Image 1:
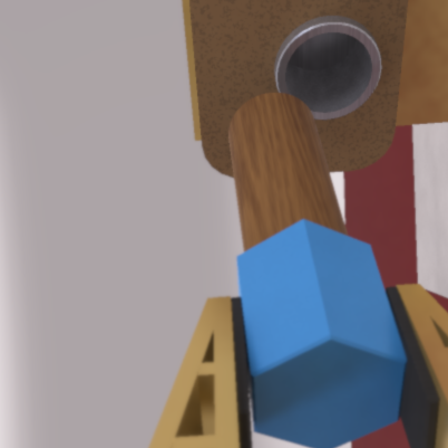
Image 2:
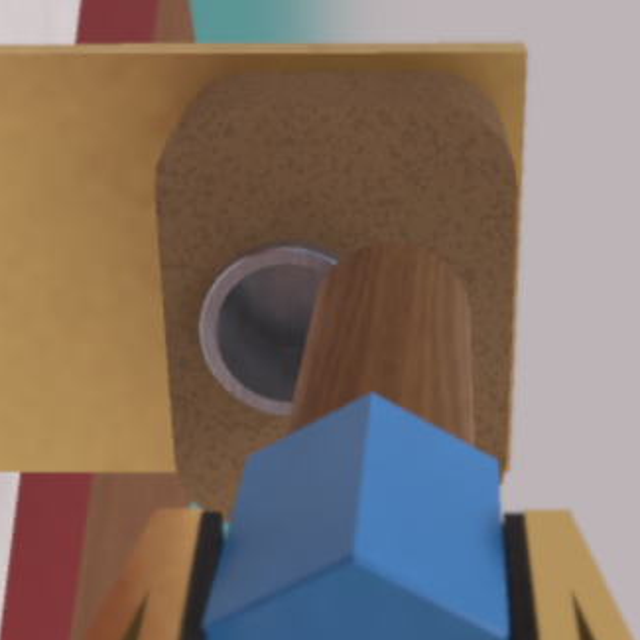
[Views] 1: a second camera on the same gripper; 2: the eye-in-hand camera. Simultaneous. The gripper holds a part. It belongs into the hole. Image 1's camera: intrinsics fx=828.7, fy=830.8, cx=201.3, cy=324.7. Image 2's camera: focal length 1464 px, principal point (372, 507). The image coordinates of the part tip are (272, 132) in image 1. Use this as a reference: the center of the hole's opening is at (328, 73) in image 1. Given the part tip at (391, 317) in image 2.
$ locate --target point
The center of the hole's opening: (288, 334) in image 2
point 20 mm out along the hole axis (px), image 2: (279, 385)
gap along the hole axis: 13.6 mm
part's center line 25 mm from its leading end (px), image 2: (384, 391)
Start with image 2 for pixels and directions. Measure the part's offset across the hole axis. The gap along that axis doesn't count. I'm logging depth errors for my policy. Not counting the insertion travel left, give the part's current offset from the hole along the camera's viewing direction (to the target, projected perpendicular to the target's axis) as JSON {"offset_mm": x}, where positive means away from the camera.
{"offset_mm": -9.4}
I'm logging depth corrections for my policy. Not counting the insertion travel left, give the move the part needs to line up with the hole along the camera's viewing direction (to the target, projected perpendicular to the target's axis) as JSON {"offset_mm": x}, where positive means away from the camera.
{"offset_mm": 9.4}
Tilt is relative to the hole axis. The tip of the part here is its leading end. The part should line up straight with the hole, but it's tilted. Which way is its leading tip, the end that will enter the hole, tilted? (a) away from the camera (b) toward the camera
b
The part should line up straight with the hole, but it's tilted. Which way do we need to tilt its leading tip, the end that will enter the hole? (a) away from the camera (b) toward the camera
a
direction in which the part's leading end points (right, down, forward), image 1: [-0.04, -0.68, 0.73]
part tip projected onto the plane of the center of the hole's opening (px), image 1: (268, 105)
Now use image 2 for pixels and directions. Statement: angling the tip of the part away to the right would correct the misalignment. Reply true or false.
false
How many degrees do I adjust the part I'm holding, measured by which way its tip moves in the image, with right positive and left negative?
-2°
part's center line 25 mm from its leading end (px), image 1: (283, 187)
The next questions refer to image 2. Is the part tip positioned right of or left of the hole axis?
right
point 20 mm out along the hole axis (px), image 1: (338, 114)
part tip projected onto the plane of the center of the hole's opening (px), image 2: (392, 286)
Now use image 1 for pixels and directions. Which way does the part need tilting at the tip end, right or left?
Right
